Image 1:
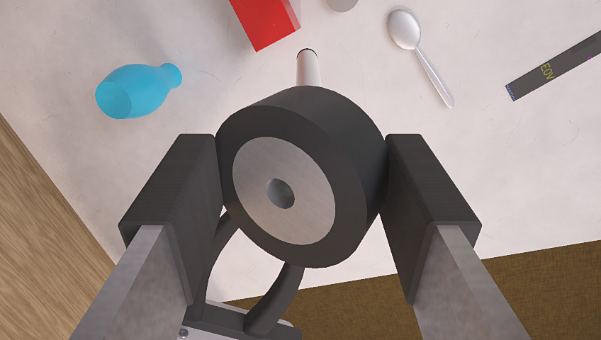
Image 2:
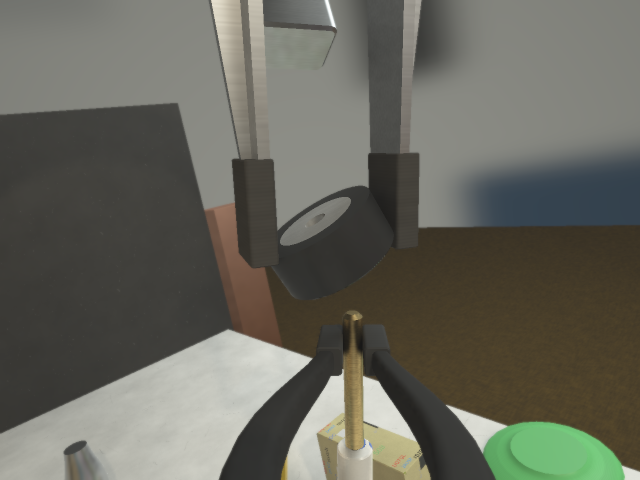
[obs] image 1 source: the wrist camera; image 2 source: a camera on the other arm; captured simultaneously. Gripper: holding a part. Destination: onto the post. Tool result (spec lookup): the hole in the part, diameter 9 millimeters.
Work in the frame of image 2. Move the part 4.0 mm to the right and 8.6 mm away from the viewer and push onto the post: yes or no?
No. That move goes the wrong way. Swing the part's rear end 29° to the right and 11° away from the viewer, pivoting on its leading end. Move the part 4.0 mm to the right and 8.6 mm toward the viewer. Then push it straight on.
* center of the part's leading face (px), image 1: (316, 162)
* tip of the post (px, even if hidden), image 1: (313, 158)
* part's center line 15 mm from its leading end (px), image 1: (290, 184)
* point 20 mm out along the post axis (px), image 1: (316, 190)
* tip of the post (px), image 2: (352, 312)
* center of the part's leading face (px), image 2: (341, 261)
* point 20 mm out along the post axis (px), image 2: (351, 262)
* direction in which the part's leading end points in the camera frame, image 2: [0.51, 0.80, 0.32]
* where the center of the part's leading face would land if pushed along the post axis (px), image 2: (341, 304)
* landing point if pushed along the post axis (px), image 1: (314, 135)

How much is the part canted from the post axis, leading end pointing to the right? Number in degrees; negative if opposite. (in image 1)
+30

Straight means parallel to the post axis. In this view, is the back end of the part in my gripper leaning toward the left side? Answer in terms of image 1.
Yes
